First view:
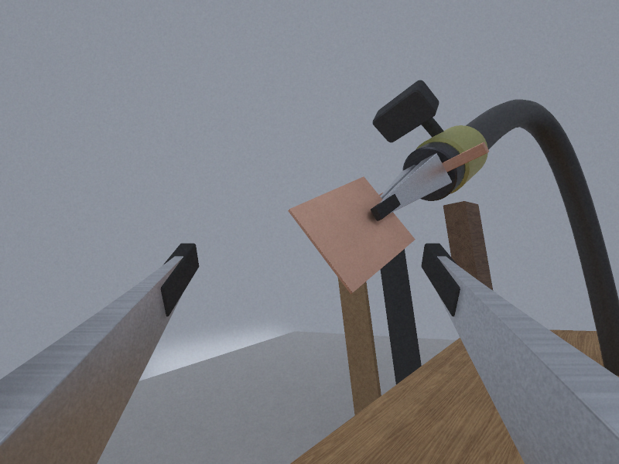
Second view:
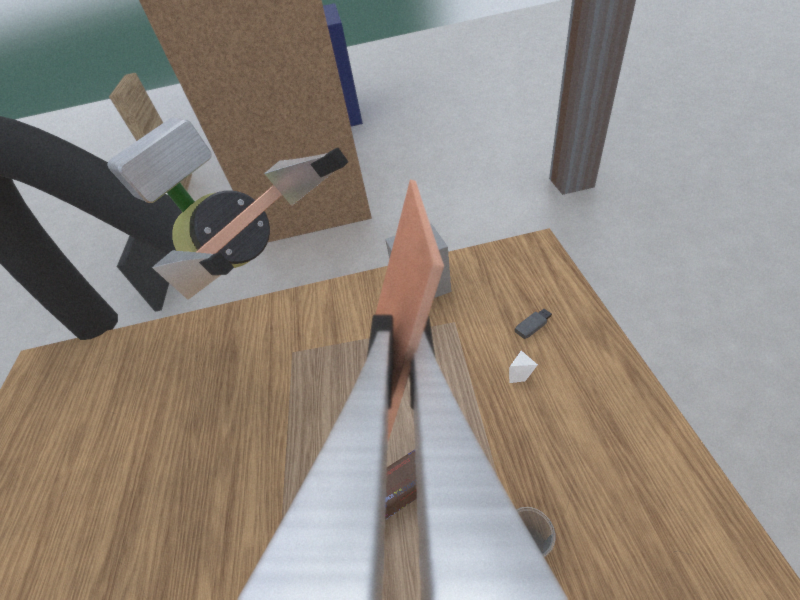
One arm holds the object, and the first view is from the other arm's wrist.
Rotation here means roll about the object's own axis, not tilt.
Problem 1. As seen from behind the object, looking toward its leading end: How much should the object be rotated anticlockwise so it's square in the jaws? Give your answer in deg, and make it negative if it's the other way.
14
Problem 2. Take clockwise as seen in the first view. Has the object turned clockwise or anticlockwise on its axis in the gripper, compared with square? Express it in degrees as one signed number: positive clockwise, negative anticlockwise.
-14
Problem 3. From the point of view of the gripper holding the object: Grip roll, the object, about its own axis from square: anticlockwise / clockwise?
clockwise
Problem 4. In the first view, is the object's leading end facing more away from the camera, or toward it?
toward
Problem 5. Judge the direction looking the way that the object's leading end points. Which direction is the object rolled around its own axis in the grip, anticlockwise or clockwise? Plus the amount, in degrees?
14° clockwise
